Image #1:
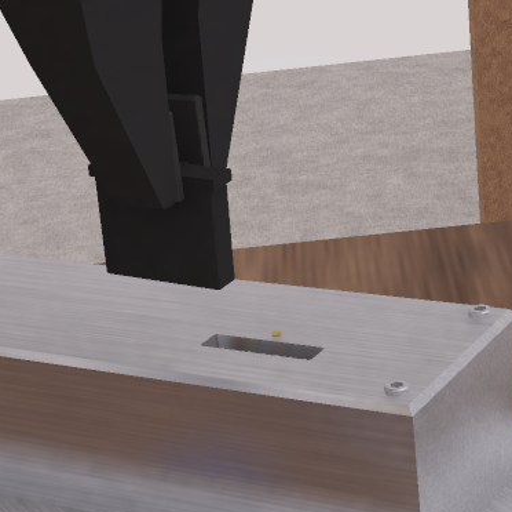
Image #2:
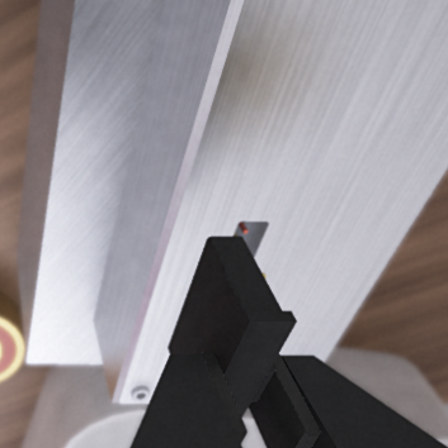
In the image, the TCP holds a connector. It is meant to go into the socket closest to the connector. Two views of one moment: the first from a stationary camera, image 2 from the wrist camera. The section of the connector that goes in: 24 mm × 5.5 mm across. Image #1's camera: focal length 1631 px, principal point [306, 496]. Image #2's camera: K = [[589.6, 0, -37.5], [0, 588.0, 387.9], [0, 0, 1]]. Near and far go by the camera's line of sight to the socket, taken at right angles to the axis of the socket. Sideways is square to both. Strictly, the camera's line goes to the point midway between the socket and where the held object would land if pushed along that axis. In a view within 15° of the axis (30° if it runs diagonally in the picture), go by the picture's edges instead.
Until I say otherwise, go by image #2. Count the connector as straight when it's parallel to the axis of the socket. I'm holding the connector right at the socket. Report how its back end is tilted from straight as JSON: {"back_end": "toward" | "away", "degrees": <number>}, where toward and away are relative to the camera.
{"back_end": "away", "degrees": 2}
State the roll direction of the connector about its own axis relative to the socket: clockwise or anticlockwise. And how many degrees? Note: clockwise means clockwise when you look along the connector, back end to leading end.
1° anticlockwise
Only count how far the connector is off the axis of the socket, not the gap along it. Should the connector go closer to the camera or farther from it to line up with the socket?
Farther
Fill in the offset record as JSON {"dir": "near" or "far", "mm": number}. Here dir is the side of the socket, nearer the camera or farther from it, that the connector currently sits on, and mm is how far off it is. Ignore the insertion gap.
{"dir": "near", "mm": 15}
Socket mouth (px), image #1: [261, 346]
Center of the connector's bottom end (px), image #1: [170, 276]
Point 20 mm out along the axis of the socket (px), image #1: [248, 245]
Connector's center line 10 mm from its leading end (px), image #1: [164, 223]
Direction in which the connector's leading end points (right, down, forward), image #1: [0.06, 0.87, 0.49]
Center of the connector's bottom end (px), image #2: [201, 296]
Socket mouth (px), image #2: [231, 276]
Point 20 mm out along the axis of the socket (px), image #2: [266, 343]
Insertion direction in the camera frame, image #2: [0.01, -0.72, 0.69]
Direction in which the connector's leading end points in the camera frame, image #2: [0.00, -0.75, 0.66]
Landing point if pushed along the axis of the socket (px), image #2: [174, 237]
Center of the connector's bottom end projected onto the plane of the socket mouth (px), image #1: [184, 370]
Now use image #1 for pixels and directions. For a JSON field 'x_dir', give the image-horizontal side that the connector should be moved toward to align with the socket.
right
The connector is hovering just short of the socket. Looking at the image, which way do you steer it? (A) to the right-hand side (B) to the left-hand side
A
